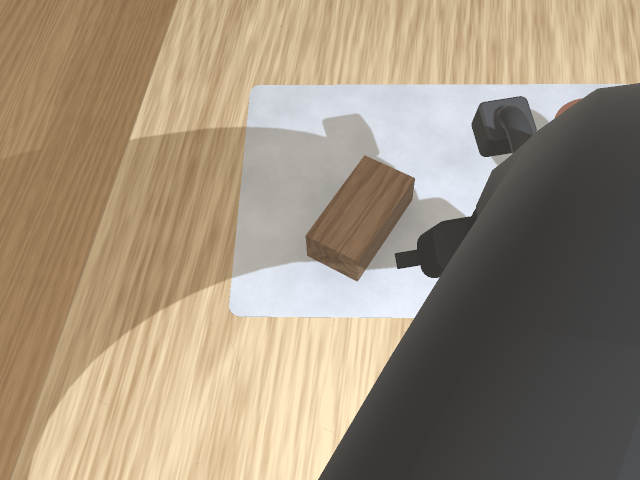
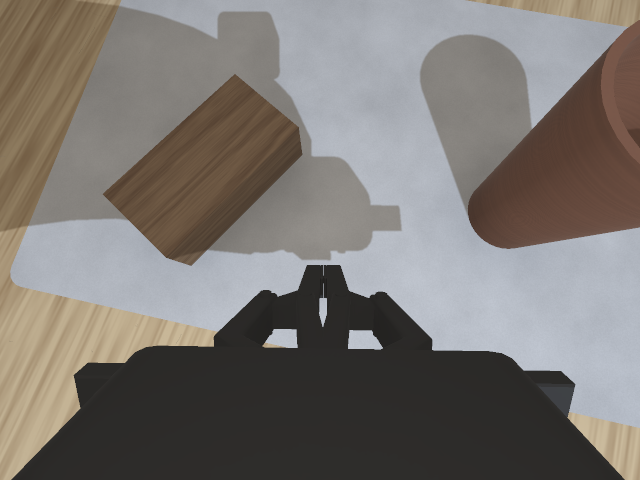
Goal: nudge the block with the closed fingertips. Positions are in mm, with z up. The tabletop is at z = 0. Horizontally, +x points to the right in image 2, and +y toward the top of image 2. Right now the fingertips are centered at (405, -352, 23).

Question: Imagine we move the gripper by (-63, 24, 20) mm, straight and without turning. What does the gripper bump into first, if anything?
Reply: Nothing

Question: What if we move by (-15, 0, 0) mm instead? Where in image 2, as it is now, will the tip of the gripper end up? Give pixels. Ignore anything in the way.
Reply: (293, 274)

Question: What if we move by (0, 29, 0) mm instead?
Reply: (323, 219)
